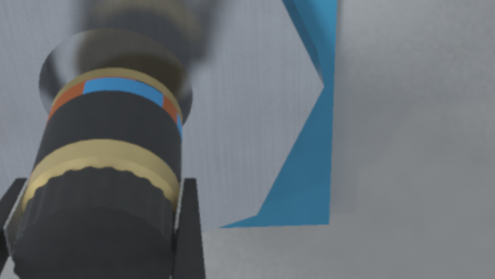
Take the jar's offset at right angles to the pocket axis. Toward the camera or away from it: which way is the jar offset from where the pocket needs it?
Away
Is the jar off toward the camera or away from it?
away
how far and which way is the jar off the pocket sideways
2.2 mm right
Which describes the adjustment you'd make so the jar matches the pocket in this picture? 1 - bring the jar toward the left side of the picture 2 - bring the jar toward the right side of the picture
1
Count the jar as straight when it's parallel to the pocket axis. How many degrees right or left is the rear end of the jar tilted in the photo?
4° right.
